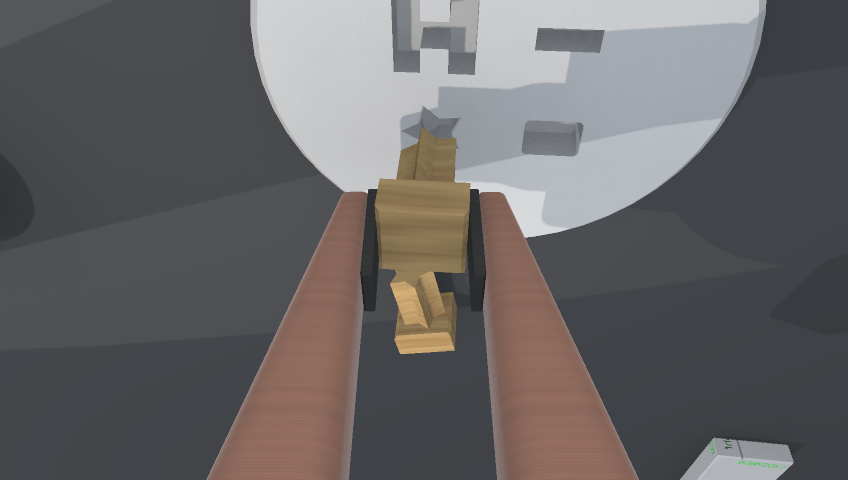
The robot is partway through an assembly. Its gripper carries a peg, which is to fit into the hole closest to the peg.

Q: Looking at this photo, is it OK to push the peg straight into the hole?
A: Yes. It's lined up and straight, so push it straight in.
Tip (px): (431, 151)
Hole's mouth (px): (433, 133)
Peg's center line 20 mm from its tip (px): (425, 206)
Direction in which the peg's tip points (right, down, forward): [0.07, -0.71, 0.70]
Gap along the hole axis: 7.5 mm
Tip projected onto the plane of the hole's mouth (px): (433, 133)
